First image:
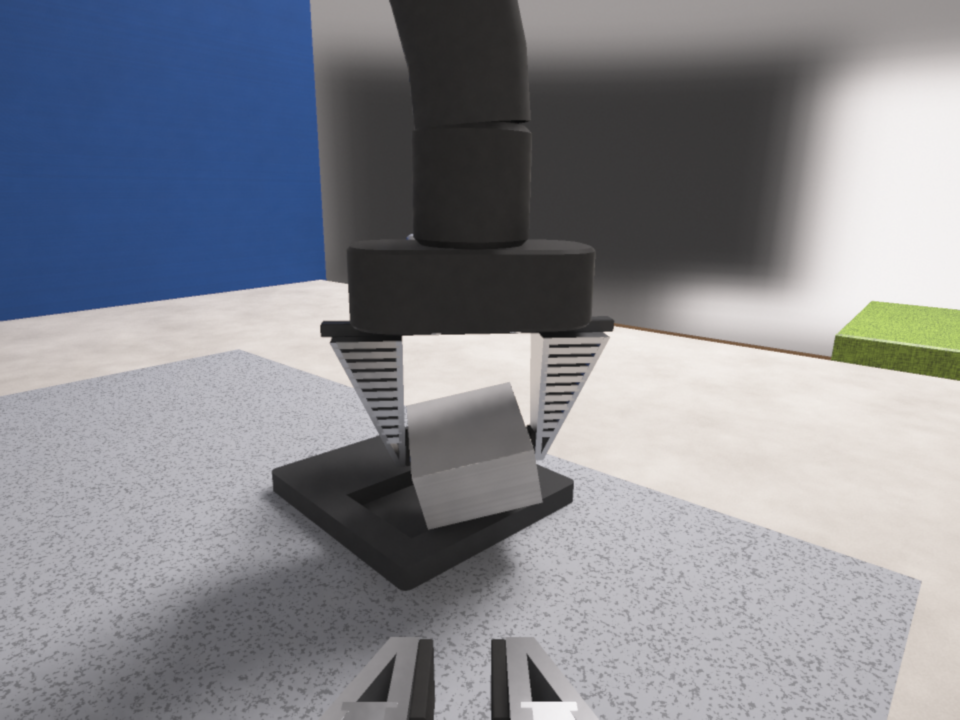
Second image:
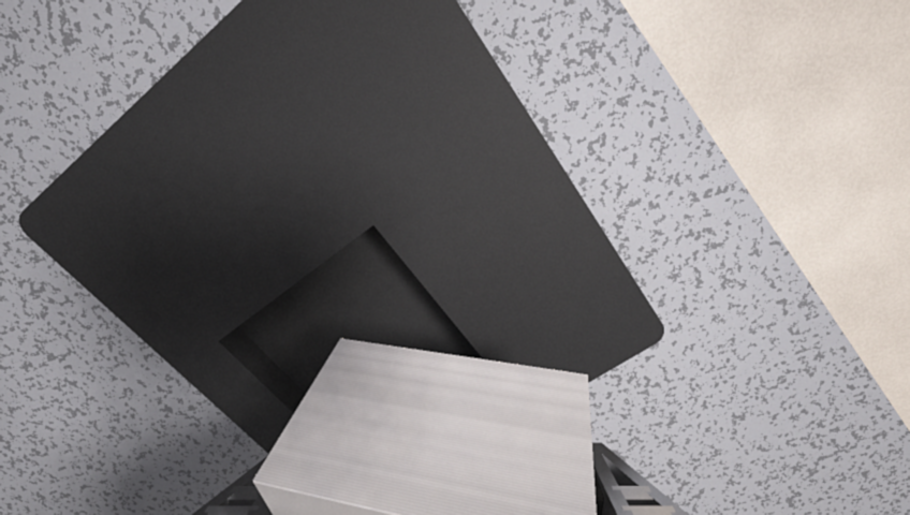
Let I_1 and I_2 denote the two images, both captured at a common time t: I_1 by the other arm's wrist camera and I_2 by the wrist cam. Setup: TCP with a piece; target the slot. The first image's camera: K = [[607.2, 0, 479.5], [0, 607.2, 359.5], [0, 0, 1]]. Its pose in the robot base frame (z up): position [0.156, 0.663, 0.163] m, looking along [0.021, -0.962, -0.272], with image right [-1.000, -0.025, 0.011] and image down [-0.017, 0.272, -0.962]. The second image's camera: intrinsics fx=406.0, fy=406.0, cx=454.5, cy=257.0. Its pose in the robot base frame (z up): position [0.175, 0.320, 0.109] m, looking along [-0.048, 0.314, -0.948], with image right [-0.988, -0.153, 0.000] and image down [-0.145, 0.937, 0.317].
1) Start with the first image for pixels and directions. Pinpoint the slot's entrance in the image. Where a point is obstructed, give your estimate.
(421, 496)
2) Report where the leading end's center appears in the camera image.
(477, 476)
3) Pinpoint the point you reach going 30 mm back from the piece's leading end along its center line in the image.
(466, 429)
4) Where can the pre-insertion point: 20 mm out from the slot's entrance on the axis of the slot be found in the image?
(420, 460)
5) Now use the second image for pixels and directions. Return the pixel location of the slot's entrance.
(361, 360)
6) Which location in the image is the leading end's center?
(459, 428)
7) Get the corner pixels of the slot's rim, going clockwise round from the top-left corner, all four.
(218, 341), (373, 224), (499, 378), (351, 468)
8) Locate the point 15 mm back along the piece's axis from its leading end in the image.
(445, 490)
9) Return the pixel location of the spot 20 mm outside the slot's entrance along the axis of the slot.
(341, 408)
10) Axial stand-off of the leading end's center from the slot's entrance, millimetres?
14.9 mm
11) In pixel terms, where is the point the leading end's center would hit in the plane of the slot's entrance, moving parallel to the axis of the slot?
(459, 391)
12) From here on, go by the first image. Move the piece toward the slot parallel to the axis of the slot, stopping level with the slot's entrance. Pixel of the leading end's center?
(476, 503)
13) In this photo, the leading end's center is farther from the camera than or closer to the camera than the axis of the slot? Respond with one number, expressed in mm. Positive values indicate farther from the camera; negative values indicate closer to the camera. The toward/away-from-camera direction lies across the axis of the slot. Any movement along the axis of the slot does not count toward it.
-8.1
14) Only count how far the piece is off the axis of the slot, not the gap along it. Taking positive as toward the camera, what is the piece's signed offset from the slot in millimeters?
+8.1 mm
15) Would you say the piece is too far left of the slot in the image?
No
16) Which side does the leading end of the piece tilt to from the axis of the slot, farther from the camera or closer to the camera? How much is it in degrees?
farther, 17°
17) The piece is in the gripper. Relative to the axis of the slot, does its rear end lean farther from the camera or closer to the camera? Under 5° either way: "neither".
closer
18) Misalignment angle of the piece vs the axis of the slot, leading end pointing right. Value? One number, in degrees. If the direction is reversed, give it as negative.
11
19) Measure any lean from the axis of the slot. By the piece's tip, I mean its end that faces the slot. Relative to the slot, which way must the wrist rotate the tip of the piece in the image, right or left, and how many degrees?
Left, 11 degrees
